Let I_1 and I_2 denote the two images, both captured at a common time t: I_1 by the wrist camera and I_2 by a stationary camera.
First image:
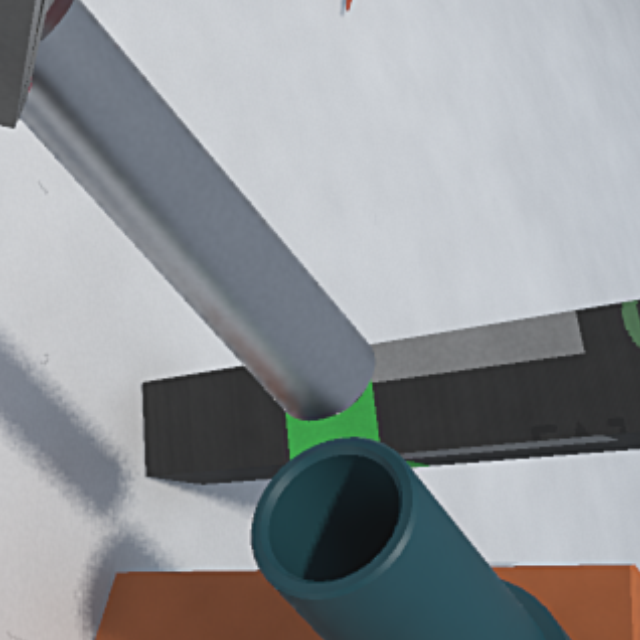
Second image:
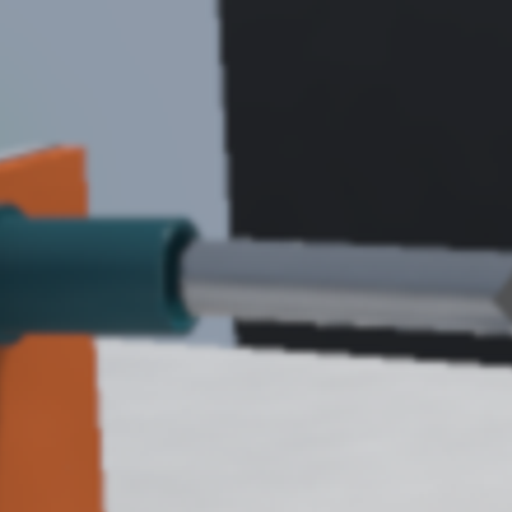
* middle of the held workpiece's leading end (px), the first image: [331, 382]
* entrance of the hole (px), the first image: [328, 511]
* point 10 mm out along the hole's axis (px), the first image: [278, 453]
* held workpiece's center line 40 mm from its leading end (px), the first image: [107, 125]
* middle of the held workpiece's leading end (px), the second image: [191, 276]
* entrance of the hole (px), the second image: [184, 276]
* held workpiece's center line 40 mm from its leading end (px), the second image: [441, 289]
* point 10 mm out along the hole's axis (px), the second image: [243, 277]
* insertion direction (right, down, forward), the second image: [-0.91, 0.01, 0.41]
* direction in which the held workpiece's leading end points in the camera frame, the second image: [-0.91, -0.03, 0.40]
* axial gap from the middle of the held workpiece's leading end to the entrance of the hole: 6.3 mm
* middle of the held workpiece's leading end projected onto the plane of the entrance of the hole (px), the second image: [153, 275]
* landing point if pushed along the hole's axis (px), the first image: [360, 418]
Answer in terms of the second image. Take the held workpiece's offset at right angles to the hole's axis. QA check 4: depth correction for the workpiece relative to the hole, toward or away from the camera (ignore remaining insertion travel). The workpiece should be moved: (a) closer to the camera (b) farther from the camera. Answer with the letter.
b
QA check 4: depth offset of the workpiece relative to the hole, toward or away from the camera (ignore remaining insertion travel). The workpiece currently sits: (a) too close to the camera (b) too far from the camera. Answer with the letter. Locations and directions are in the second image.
a
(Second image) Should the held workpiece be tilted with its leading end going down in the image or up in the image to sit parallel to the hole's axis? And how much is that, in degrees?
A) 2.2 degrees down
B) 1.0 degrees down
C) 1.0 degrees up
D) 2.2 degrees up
A
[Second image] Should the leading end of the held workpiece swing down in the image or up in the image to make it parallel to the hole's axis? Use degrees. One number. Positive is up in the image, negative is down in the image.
-2.2
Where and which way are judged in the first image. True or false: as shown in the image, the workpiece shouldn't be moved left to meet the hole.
False
